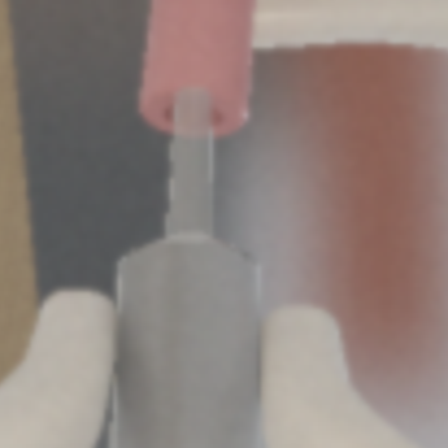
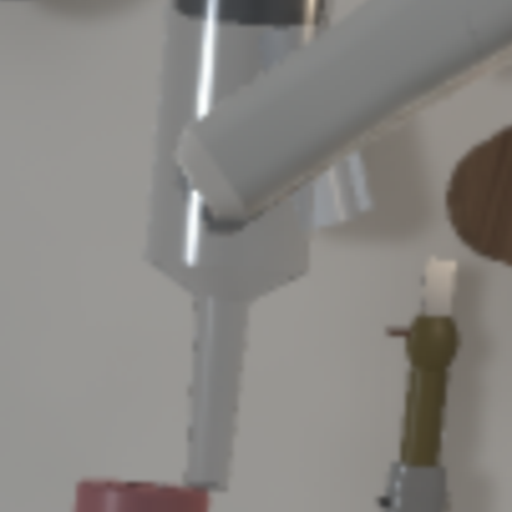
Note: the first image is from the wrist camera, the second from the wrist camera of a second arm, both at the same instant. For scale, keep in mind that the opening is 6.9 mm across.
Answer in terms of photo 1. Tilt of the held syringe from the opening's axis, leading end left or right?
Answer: left
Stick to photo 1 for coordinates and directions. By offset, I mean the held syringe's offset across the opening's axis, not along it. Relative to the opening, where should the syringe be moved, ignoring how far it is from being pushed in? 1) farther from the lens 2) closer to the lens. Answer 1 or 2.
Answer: 1
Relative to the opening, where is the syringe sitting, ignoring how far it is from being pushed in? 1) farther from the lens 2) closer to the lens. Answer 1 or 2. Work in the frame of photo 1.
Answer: 2
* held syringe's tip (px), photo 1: [193, 95]
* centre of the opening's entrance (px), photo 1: [193, 115]
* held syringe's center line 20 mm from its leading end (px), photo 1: [190, 264]
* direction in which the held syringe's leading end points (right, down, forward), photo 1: [0.01, -0.88, 0.48]
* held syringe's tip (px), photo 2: [206, 486]
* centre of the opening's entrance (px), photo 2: [143, 485]
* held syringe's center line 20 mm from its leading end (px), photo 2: [225, 271]
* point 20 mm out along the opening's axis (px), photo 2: [160, 269]
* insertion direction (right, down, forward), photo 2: [-0.08, 1.00, 0.00]
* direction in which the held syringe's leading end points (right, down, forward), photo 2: [-0.08, 0.99, 0.06]
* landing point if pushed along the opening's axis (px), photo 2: [206, 490]
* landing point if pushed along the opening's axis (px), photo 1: [193, 92]
